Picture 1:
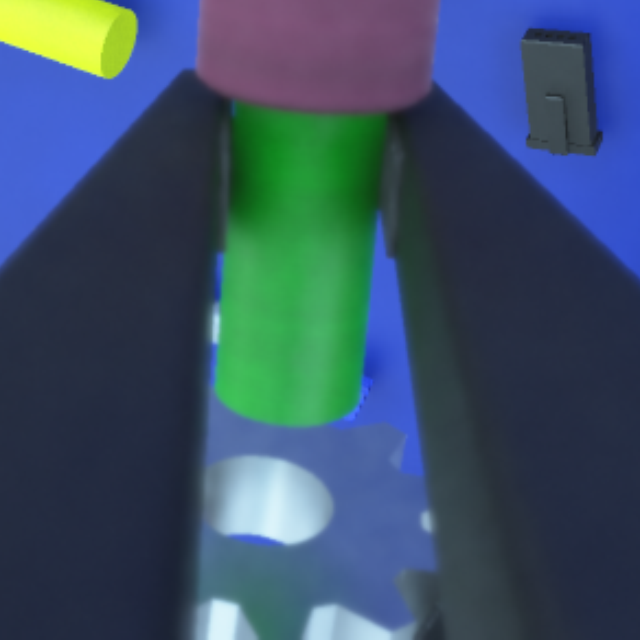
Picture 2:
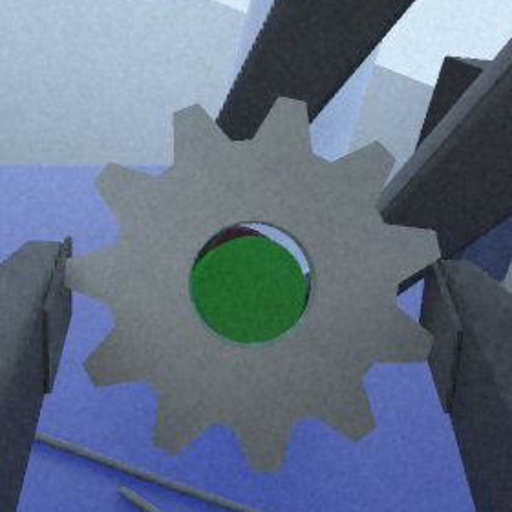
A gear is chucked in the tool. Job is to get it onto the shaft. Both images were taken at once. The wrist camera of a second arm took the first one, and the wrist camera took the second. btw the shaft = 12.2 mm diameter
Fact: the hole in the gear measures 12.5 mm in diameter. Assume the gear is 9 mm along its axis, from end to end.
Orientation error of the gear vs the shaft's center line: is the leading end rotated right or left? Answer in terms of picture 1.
Right
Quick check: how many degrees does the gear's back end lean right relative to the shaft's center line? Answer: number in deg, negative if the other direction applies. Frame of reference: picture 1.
-3
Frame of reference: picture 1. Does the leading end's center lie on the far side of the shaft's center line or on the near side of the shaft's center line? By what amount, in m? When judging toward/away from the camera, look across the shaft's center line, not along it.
0.0003 m to the far side
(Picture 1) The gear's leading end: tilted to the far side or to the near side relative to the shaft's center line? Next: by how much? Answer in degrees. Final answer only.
5 degrees to the near side
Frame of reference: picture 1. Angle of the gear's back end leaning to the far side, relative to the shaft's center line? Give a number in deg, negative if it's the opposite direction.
+5
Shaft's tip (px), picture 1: [287, 390]
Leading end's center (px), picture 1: [261, 498]
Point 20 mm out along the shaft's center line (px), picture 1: [270, 595]
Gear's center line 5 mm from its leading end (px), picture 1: [255, 545]
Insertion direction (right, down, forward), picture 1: [0.07, -0.95, -0.29]
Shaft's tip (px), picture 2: [252, 290]
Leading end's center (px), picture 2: [250, 283]
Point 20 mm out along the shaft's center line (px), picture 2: [275, 287]
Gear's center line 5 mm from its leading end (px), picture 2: [251, 284]
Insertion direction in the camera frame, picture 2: [-0.07, -0.01, 1.00]
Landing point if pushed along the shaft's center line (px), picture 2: [240, 285]
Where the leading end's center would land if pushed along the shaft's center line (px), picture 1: [270, 386]
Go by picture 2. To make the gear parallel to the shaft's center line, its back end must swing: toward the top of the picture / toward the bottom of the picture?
Up
